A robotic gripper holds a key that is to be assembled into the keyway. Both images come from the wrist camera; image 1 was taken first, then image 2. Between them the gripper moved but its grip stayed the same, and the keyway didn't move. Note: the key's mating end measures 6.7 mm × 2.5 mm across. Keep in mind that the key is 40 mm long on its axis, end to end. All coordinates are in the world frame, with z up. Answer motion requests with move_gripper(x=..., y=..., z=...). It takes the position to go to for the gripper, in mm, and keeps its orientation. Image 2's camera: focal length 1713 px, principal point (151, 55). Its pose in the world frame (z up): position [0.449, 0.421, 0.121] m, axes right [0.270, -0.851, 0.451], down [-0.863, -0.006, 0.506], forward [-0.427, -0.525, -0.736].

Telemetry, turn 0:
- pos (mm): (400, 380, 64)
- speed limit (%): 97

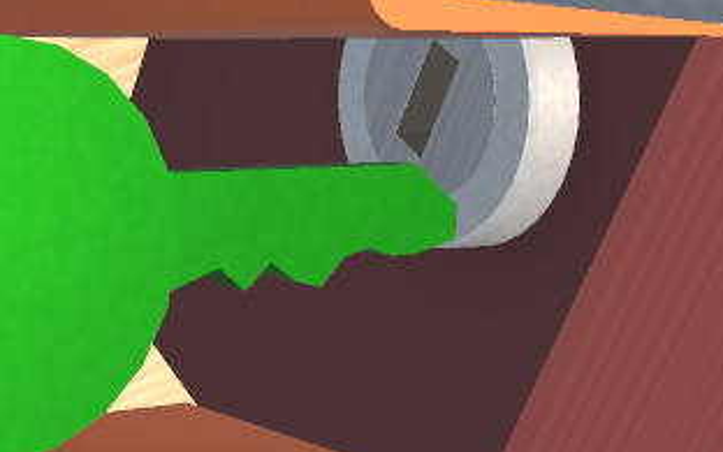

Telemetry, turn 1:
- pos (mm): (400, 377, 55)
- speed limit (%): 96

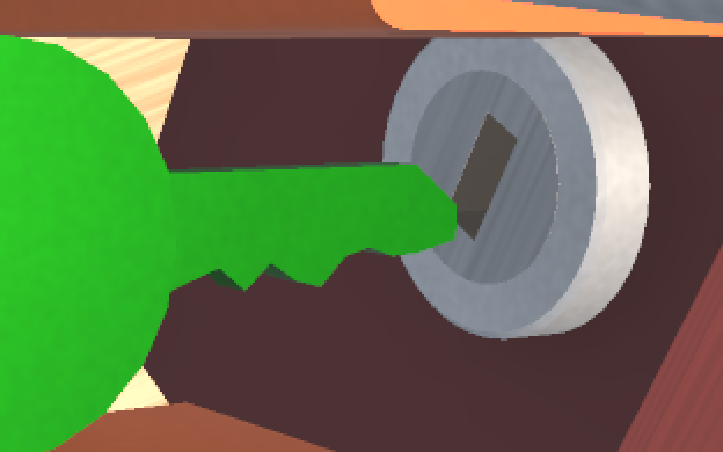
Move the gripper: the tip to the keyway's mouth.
move_gripper(x=402, y=373, z=53)
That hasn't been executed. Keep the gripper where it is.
move_gripper(x=400, y=377, z=55)
